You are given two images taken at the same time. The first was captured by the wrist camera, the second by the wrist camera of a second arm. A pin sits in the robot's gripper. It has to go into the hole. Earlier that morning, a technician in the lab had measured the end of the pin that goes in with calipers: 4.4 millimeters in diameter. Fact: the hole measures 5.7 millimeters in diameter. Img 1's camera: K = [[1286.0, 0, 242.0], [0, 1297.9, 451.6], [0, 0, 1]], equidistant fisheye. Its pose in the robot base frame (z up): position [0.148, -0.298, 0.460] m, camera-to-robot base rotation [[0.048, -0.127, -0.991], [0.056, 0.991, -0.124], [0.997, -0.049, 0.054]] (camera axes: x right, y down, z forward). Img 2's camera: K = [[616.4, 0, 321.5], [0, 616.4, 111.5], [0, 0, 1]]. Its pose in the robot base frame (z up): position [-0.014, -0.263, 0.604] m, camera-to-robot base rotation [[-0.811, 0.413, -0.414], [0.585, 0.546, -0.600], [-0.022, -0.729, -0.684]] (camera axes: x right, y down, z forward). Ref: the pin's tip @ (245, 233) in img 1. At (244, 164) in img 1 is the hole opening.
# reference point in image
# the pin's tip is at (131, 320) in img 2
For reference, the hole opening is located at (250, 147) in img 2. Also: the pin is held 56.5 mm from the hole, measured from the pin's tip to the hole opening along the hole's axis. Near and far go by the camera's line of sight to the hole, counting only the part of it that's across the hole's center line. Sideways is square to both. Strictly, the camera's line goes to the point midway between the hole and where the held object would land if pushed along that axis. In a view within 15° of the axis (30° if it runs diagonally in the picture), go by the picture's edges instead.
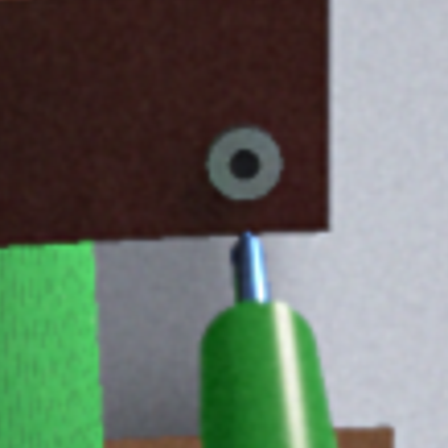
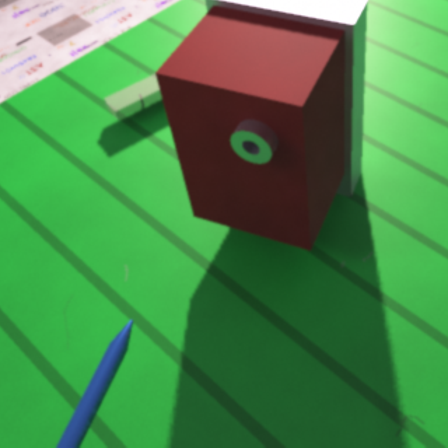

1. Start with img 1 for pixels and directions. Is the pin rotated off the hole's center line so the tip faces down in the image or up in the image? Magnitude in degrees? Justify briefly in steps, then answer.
Tip at (245, 233)
50 mm back along its center line: (265, 427)
If it were straight, that would be at (281, 387)
The difference has a component of 39.5 px down in the image
At about 9.15 px/mm, that's 39.5 / 9.15 = 4.3 mm
Its tail end leans asin(4.3 / 50) = 5° that way, so its tip points up in the image
Final answer: up, 5°
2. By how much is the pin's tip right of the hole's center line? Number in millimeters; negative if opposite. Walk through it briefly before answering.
Tip at (245, 233), hole at (244, 164)
Gap along the axis ≈ 56.5 mm
Pushed straight in, it lands at (221, 136)
Its miss has a component of 23.0 px left
Scale that way ≈ 5.66 px/mm
Offset = 23.0 / 5.66 = 4.1 mm
Final answer: -4.1
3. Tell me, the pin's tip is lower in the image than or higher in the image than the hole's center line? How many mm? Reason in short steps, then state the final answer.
Tip at (245, 233), hole at (244, 164)
Gap along the axis ≈ 56.5 mm
Pushed straight in, it lands at (221, 136)
Its miss has a component of 28.3 px up in the image
Scale that way ≈ 5.5 px/mm
Offset = 28.3 / 5.5 = 5.1 mm
Final answer: higher, 5.1 mm
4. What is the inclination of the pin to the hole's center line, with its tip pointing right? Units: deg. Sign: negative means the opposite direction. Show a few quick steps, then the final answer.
Tip at (245, 233)
50 mm back along its center line: (265, 427)
If it were straight, that would be at (281, 387)
The difference has a component of 15.0 px left
At about 9.99 px/mm, that's 15.0 / 9.99 = 1.5 mm
Its tail end leans asin(1.5 / 50) = 2° that way, so its tip points right
Final answer: 2
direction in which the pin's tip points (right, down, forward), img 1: [-0.04, -0.53, 0.85]
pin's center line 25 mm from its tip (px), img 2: (75, 431)
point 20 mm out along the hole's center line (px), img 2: (219, 199)
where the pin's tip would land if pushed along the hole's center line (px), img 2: (236, 152)
